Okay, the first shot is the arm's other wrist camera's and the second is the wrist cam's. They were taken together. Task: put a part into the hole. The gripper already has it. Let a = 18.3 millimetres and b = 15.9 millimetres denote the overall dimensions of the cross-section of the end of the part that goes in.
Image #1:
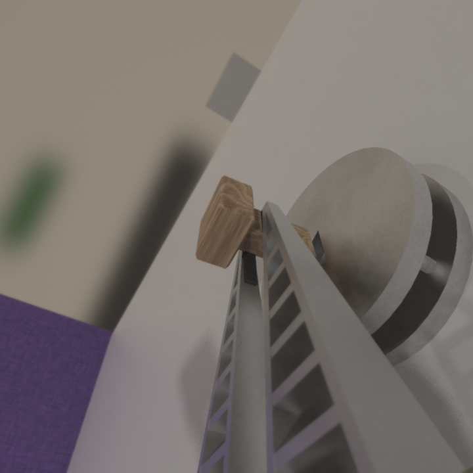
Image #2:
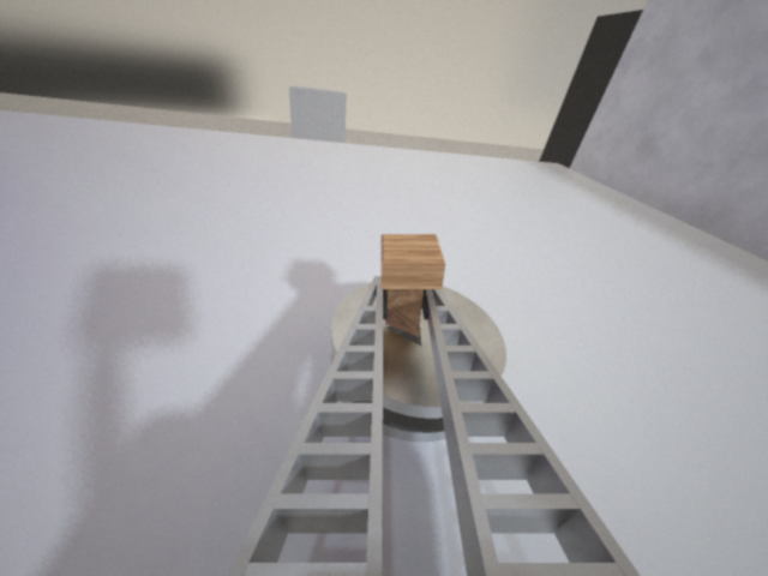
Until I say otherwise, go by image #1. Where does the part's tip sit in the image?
(305, 251)

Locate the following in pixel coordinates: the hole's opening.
(313, 254)

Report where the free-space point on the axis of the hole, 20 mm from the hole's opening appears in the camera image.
(273, 234)

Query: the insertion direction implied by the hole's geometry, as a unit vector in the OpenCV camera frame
[0.85, 0.42, 0.31]

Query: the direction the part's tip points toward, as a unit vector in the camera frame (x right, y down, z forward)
[0.91, 0.33, 0.25]

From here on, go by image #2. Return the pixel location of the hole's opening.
(409, 330)

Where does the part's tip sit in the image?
(406, 323)

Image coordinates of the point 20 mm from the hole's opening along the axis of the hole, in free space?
(416, 298)

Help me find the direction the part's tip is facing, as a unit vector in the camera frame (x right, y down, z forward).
[0.00, 0.81, 0.59]

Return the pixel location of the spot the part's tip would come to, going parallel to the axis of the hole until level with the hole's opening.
(405, 327)

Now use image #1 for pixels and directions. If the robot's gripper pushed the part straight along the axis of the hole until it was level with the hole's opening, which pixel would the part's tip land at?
(309, 253)

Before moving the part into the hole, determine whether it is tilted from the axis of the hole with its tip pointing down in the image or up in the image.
Up

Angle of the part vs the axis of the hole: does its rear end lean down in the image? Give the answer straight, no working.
Yes

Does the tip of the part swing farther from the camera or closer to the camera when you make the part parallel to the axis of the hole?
Farther

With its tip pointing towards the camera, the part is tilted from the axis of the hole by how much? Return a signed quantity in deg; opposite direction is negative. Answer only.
3

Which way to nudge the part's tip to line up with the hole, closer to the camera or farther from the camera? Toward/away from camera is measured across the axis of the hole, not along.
Closer

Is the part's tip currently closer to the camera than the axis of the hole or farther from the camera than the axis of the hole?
Farther
